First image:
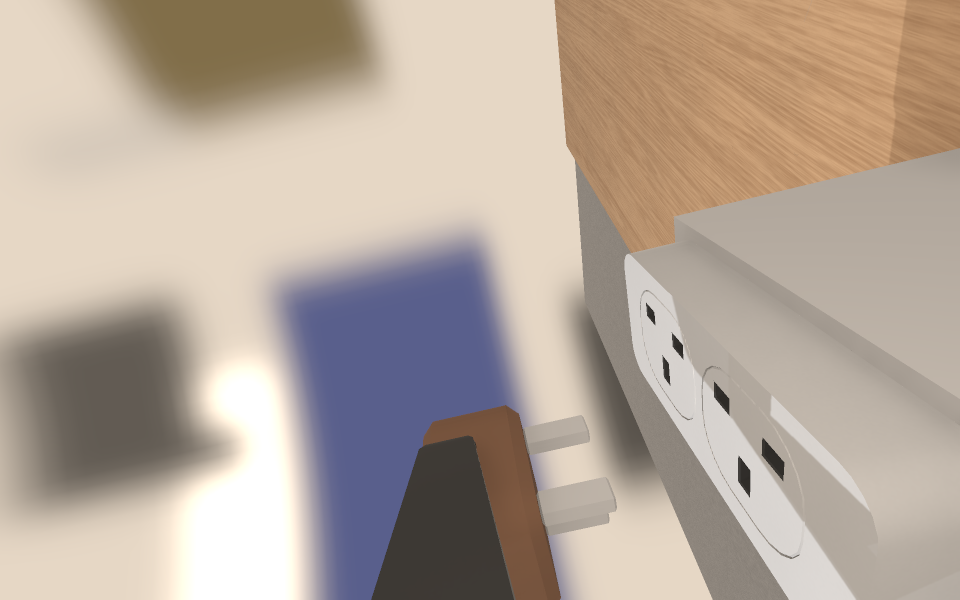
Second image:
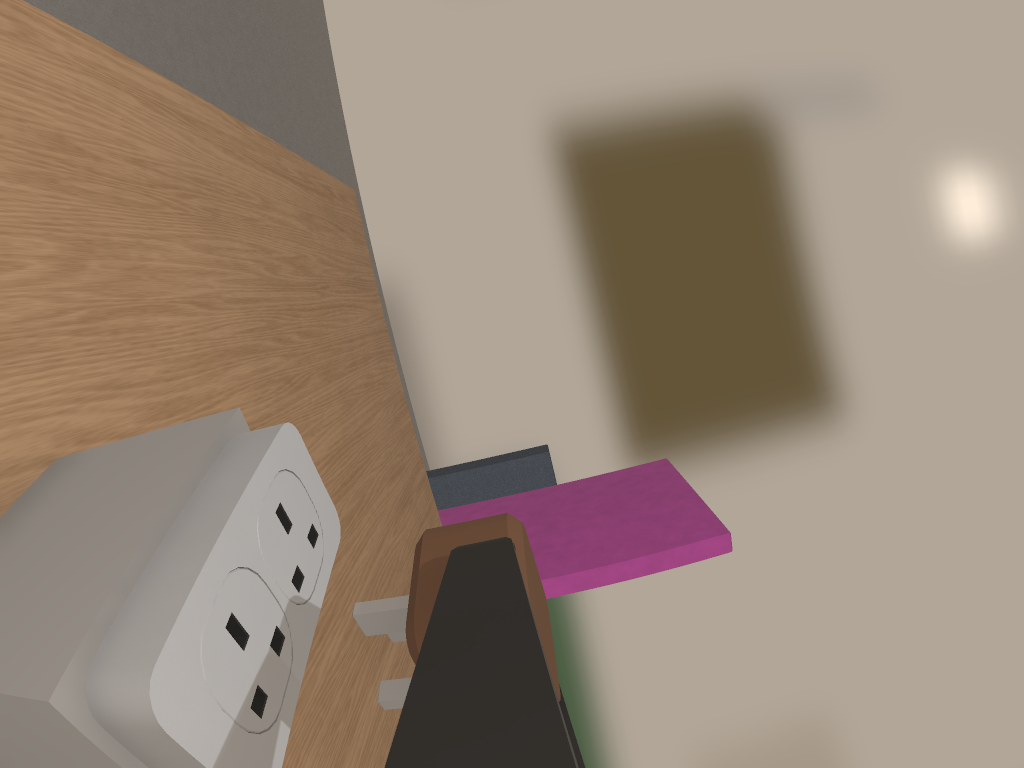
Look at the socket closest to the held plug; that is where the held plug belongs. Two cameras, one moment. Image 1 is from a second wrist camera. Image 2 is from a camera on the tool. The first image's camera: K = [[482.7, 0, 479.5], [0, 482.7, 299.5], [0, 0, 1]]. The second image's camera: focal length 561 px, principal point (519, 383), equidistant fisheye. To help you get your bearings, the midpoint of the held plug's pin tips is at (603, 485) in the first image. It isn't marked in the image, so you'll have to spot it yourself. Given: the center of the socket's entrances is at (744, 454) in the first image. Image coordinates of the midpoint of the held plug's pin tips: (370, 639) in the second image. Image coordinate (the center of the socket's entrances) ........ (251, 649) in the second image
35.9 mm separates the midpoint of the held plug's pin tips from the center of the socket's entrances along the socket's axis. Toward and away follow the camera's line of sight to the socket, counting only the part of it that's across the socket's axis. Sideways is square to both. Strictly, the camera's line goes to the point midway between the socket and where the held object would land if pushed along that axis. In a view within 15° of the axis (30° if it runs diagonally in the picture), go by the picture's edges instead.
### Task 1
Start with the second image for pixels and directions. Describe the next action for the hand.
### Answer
It's lined up and straight, so guide it straight in.

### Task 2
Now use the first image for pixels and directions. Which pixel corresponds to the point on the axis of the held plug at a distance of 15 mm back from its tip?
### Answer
(545, 498)

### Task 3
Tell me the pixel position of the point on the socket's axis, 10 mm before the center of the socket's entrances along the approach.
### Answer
(704, 463)

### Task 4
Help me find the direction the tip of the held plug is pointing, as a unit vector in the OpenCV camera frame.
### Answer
[0.97, -0.23, -0.04]

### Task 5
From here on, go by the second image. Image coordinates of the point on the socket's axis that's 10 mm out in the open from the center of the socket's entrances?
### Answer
(282, 647)

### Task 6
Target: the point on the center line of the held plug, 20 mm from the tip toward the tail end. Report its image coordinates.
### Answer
(447, 628)

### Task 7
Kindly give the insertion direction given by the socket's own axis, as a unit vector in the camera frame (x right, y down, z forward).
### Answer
[-0.97, 0.23, 0.04]

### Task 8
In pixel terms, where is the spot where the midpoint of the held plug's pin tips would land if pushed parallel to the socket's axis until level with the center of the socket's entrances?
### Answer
(251, 649)

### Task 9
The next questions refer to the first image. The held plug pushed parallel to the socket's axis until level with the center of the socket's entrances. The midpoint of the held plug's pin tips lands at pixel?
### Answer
(744, 454)
